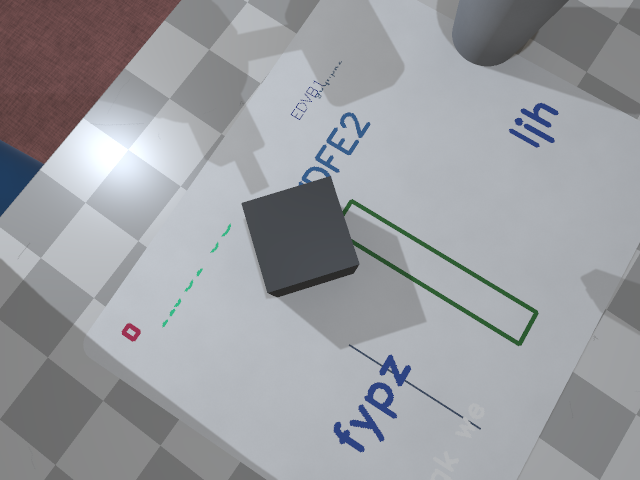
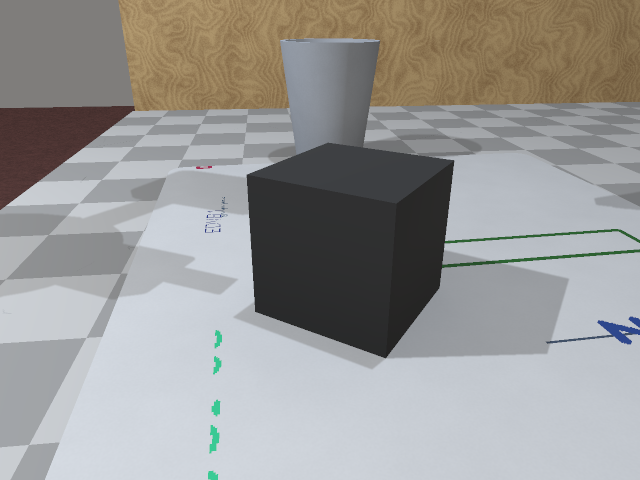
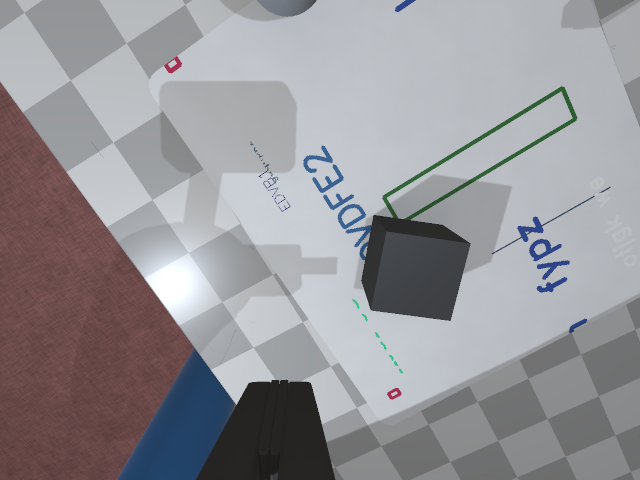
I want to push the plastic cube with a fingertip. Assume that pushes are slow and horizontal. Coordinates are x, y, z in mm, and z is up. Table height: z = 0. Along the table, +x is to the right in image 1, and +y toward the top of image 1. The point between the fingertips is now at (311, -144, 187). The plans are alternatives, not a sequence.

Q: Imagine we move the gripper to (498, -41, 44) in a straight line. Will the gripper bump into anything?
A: Yes

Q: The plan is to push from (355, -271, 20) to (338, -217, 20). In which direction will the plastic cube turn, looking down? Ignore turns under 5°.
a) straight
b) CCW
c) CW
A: b

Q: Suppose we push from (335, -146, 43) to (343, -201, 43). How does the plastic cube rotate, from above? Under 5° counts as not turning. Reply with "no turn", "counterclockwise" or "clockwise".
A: clockwise

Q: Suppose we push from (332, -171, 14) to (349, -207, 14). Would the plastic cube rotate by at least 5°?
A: Yes.

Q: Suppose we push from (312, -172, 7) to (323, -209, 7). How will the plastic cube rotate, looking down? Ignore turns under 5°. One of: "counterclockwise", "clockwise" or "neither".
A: neither

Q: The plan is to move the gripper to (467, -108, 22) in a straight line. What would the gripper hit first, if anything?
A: The cup

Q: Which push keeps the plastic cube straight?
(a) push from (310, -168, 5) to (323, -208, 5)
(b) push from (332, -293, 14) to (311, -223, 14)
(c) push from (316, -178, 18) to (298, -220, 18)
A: (a)

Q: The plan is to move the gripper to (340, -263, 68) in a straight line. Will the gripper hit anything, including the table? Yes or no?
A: No

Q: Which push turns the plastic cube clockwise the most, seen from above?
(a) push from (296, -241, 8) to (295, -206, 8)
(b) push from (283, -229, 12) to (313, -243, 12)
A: (a)
